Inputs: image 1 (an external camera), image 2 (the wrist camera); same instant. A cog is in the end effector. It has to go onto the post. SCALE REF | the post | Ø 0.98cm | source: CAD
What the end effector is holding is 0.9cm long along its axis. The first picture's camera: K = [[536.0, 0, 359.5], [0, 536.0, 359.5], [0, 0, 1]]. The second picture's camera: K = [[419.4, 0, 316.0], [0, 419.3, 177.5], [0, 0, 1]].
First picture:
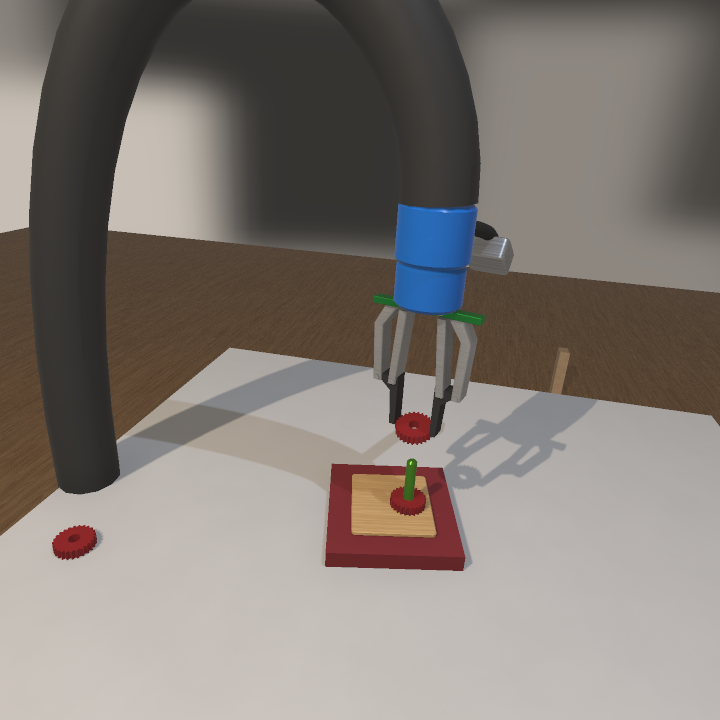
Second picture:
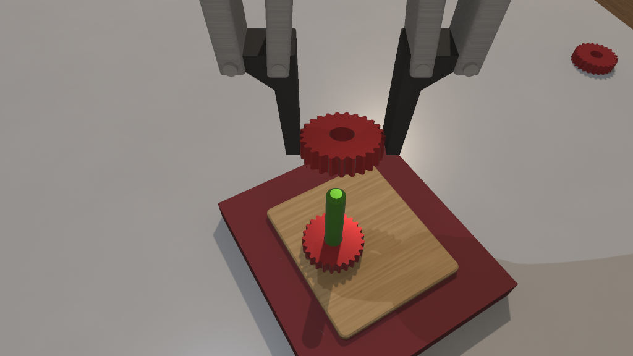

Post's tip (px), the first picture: (412, 460)
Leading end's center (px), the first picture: (414, 431)
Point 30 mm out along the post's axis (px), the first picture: (415, 432)
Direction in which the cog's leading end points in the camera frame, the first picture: [0.06, 0.81, 0.59]
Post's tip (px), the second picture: (336, 193)
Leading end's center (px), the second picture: (341, 151)
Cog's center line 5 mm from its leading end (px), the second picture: (341, 141)
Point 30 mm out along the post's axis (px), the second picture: (338, 152)
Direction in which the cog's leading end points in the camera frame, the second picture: [0.01, 0.78, 0.63]
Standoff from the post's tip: 0.0309 m
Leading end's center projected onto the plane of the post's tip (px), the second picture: (338, 193)
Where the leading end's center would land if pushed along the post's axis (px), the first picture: (411, 459)
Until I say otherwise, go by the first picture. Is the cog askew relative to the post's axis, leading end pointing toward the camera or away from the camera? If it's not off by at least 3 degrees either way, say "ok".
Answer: Away
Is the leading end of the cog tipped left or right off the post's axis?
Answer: Right
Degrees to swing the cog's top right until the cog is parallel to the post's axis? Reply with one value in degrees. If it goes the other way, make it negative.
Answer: 4.3
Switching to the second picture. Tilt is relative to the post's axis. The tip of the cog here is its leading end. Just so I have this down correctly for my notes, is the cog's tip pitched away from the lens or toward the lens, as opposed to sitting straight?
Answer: Toward
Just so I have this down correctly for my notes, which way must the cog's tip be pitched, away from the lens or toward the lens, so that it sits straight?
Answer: Away
